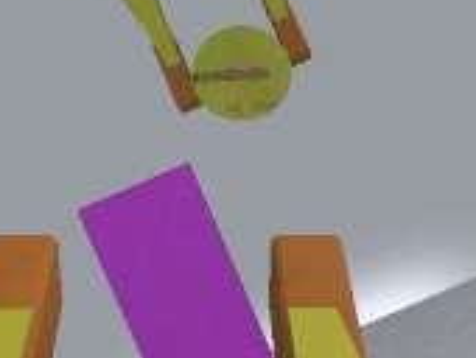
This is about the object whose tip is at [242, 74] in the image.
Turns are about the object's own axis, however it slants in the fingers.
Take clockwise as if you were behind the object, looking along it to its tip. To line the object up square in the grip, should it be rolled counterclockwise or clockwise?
Clockwise

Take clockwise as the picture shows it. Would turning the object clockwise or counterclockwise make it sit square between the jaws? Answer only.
Counterclockwise

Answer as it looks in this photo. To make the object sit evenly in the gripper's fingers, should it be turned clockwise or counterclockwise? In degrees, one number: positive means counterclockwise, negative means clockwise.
20

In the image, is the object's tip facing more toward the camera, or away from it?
Toward

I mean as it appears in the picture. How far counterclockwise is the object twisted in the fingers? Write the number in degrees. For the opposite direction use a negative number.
-20
